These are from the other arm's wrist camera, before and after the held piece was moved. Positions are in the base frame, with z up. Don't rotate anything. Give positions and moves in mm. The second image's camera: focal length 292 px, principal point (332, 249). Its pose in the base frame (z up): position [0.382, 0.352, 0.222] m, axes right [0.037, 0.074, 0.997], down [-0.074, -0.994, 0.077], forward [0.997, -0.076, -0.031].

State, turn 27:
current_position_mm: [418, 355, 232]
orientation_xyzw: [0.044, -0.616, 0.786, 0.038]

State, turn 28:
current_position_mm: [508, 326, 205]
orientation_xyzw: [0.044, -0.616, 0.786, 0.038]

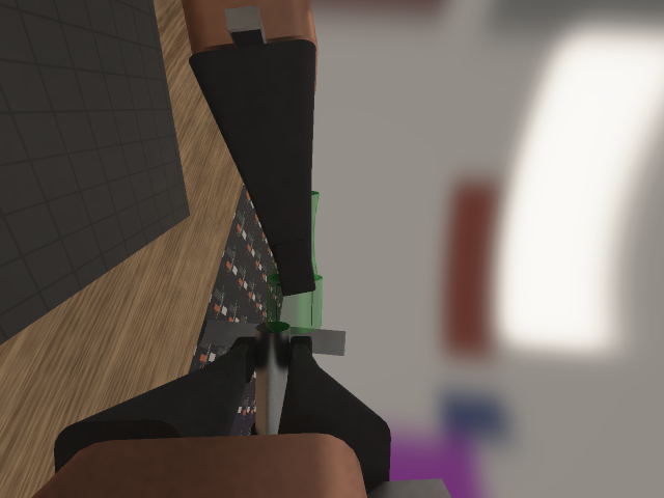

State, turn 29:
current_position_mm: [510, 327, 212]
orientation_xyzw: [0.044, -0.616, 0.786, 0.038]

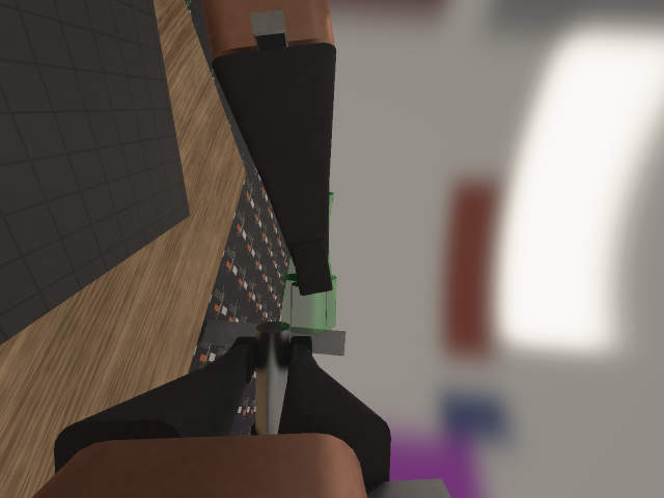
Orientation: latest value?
[0.044, -0.616, 0.786, 0.038]
